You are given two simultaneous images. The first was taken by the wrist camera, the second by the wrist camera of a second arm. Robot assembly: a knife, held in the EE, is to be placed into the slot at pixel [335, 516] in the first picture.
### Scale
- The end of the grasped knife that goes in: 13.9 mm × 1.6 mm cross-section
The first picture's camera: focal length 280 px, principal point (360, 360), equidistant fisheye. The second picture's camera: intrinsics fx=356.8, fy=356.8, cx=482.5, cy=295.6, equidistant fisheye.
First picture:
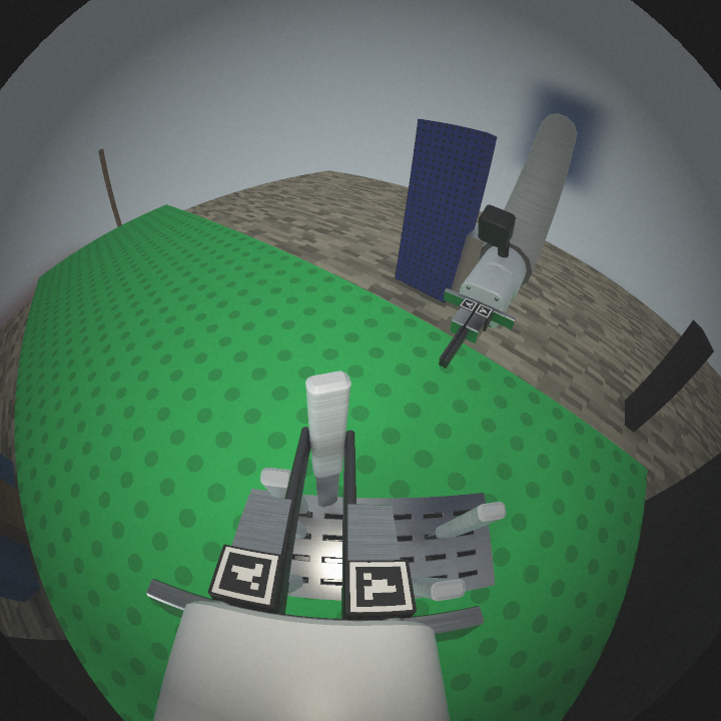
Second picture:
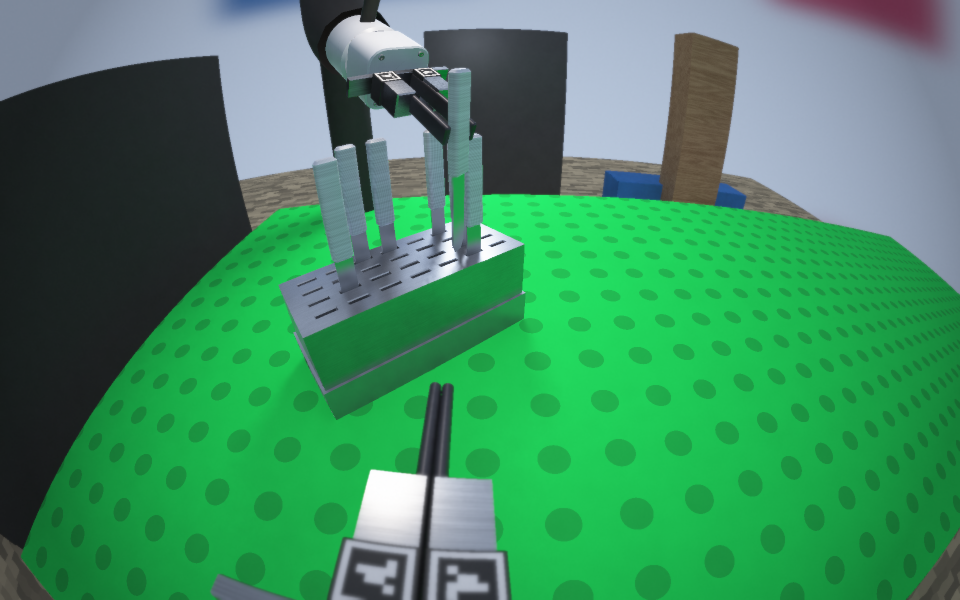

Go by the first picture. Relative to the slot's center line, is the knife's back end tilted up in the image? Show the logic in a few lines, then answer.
Tip at (327, 505)
50 mm back along its center line: (327, 478)
If it were straight, that would be at (324, 488)
The difference has a component of 9.4 px up in the image
At about 1.59 px/mm, that's 9.4 / 1.59 = 5.9 mm
Its back end leans asin(5.9 / 50) = 7° that way, so its tip points down in the image
Final answer: yes
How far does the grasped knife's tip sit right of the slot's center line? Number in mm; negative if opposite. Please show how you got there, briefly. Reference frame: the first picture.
Tip at (327, 505), slot at (335, 516)
Gap along the axis ≈ 11.8 mm
Pushed straight in, it lands at (328, 508)
Its miss has a component of 6.9 px left
Scale that way ≈ 1.29 px/mm
Offset = 6.9 / 1.29 = 5.3 mm
Final answer: -5.3
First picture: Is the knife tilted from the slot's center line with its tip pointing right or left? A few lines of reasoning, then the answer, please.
Tip at (327, 505)
50 mm back along its center line: (327, 478)
If it were straight, that would be at (324, 488)
The difference has a component of 2.7 px right
At about 1.71 px/mm, that's 2.7 / 1.71 = 1.6 mm
Its back end leans asin(1.6 / 50) = 2° that way, so its tip points left
Final answer: left
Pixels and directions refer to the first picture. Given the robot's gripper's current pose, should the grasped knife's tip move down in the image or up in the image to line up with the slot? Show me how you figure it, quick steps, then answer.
Tip at (327, 505), slot at (335, 516)
Gap along the axis ≈ 11.8 mm
Pushed straight in, it lands at (328, 508)
Its miss has a component of 7.5 px up in the image
Scale that way ≈ 1.21 px/mm
Offset = 7.5 / 1.21 = 6.2 mm
Final answer: down
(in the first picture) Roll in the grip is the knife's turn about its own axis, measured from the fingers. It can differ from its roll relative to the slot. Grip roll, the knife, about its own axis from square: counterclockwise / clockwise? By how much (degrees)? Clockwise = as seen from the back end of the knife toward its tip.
counterclockwise, 20°
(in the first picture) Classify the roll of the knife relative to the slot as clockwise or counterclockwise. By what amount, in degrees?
counterclockwise, 20°
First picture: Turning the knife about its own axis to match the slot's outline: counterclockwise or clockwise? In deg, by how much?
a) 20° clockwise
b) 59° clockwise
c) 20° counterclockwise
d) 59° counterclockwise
a
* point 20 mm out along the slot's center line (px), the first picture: (334, 511)
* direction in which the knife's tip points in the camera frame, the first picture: [-0.10, 0.75, 0.66]
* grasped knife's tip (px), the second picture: (457, 249)
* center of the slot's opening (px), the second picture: (448, 262)
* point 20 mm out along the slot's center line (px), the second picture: (446, 239)
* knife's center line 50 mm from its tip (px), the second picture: (458, 190)
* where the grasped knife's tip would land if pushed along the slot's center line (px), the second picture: (458, 263)
